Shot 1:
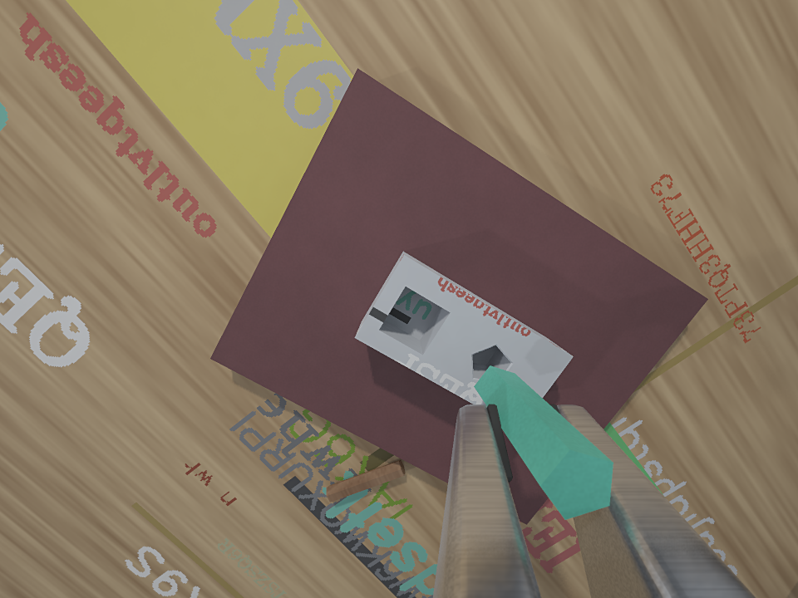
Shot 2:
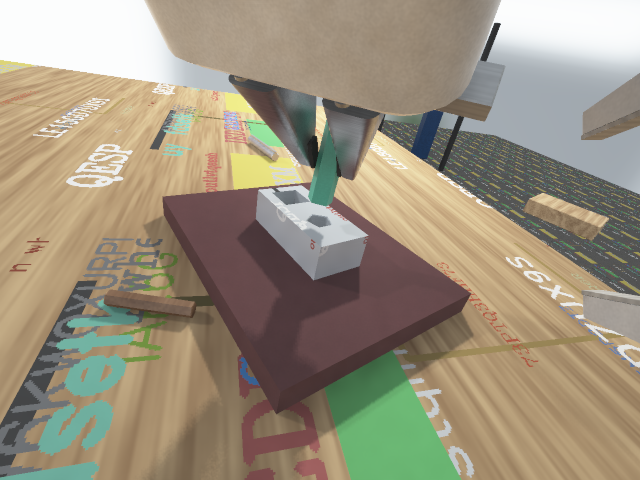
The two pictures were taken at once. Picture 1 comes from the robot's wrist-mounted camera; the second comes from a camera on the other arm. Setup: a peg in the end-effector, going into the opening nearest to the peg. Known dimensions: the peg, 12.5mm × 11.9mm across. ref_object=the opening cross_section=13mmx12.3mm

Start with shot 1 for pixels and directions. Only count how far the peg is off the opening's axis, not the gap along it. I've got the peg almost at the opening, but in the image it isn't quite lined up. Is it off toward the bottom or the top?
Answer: bottom
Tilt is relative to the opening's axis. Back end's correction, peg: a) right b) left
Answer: b
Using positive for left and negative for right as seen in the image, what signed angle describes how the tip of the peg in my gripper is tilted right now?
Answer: 2°
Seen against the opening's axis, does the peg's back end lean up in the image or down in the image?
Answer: up
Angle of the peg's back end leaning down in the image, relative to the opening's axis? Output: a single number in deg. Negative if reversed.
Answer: -4
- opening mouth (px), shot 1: (490, 365)
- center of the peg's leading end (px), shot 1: (496, 386)
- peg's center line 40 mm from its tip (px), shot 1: (576, 480)
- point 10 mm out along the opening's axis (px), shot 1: (499, 379)
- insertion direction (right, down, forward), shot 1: [0.00, -0.20, 0.98]
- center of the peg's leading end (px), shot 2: (319, 200)
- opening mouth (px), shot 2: (319, 220)
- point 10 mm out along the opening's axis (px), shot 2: (322, 203)
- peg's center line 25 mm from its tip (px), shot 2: (332, 151)
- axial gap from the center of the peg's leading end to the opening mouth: 11 mm
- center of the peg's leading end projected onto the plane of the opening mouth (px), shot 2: (315, 220)
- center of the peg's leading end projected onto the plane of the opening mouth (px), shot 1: (485, 369)
